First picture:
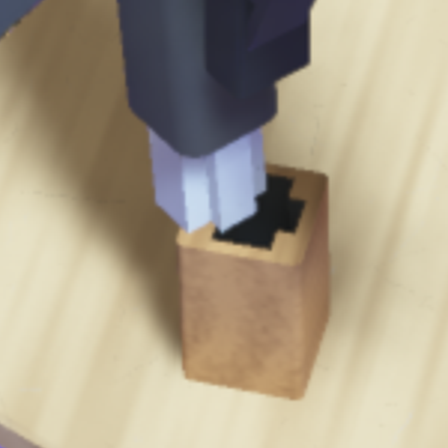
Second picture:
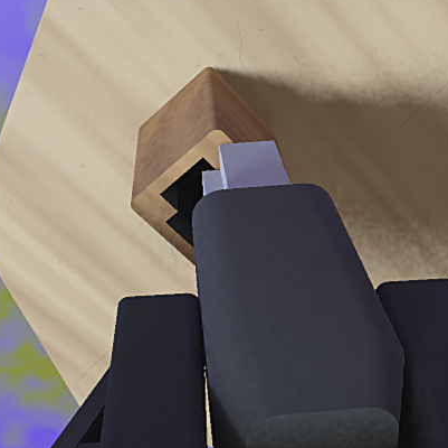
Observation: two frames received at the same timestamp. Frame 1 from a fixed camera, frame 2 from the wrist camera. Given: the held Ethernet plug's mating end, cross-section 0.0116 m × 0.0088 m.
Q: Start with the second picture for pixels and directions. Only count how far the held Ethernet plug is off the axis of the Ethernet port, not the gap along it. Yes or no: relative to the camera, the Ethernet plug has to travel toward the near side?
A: No
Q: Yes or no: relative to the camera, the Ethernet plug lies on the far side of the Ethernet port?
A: No
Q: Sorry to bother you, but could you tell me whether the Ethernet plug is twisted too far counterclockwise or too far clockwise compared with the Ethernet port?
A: Clockwise
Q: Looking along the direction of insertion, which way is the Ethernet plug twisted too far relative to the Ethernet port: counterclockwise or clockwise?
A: clockwise
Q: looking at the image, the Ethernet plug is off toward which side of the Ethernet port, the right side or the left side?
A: the right side
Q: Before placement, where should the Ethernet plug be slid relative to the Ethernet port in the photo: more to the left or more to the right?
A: It should be slid more to the left.
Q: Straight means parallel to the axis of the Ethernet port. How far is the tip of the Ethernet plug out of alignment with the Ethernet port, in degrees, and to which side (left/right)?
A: 2 degrees, left
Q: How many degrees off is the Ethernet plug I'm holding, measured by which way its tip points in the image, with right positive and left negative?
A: -2°
